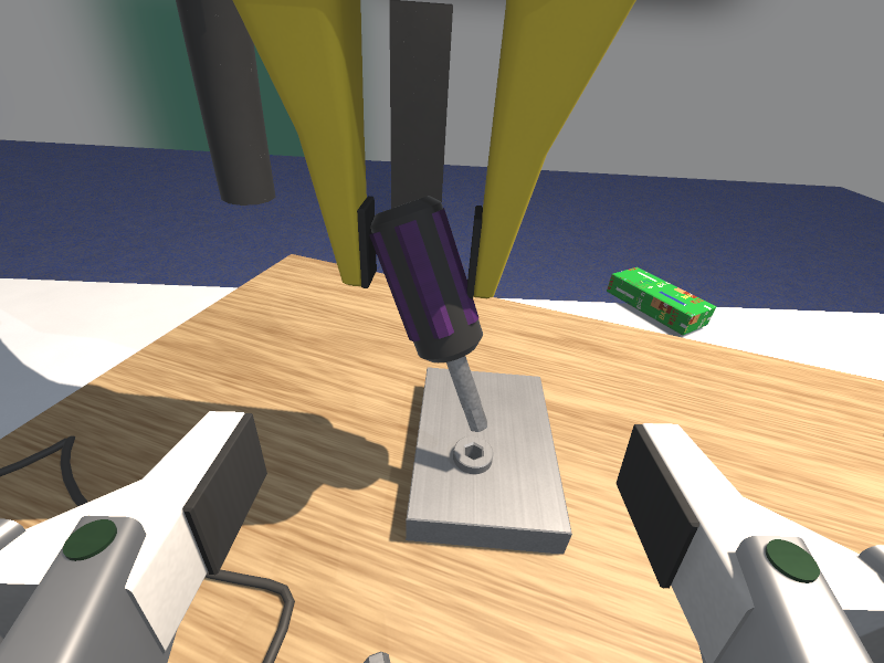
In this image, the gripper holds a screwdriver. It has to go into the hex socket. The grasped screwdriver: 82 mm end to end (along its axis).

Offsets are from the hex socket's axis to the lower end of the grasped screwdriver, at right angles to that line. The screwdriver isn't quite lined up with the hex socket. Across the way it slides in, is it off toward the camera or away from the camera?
toward
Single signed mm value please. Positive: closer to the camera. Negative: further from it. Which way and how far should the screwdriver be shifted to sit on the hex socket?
-3.4
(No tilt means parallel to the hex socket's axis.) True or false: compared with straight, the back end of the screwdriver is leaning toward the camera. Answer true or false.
false
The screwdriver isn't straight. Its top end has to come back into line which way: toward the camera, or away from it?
toward
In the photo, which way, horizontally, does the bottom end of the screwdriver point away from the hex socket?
Right
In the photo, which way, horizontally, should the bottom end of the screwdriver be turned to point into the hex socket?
Left
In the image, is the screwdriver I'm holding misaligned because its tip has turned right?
Yes
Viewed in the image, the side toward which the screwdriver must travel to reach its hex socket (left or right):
Left
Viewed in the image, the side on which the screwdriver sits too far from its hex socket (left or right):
Right
